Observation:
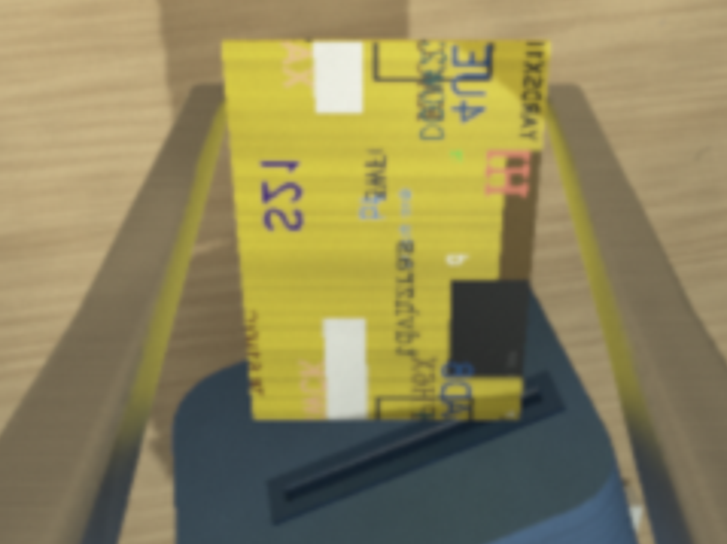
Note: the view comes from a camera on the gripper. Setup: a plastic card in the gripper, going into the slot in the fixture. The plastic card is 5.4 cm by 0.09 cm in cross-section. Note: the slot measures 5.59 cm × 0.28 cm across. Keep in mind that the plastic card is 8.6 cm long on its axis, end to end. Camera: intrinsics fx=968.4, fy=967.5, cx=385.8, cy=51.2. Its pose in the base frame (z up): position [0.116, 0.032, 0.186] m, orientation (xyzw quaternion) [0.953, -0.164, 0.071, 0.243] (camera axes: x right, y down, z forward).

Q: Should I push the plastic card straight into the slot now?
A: No. Swing the plastic card's tail end 16.4 deg left, pivoting on its tip. Turn it 12.5 deg counterclockwise, as seen from its tail end. Shift the plastic card 3.1 mm right and 2.5 mm to the near side. Then push it straight in.
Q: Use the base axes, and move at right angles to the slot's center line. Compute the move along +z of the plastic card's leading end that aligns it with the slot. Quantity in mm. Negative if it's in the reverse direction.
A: 2.2
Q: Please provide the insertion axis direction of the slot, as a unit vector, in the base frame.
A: [0.00, -1.00, 0.00]
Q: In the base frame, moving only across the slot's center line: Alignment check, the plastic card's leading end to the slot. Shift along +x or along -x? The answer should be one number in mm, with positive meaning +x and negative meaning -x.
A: 3.3
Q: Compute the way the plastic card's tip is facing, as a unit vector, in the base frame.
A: [-0.28, -0.96, 0.00]
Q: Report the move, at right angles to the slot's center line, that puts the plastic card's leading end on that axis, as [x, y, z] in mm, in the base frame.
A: [3.3, 0.0, 2.2]
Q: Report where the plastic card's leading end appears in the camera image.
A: (386, 418)
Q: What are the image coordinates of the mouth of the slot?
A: (413, 444)
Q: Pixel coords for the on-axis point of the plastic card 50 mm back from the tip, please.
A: (386, 219)
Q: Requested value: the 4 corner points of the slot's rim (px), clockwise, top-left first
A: (285, 488), (537, 389), (542, 399), (287, 500)
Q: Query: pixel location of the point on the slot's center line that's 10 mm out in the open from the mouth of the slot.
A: (400, 412)
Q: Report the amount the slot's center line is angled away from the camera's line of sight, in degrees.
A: 39.7 deg
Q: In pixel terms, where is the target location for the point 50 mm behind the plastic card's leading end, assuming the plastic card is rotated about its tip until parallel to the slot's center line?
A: (308, 238)
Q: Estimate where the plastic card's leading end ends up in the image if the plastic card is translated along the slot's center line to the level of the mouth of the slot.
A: (396, 441)
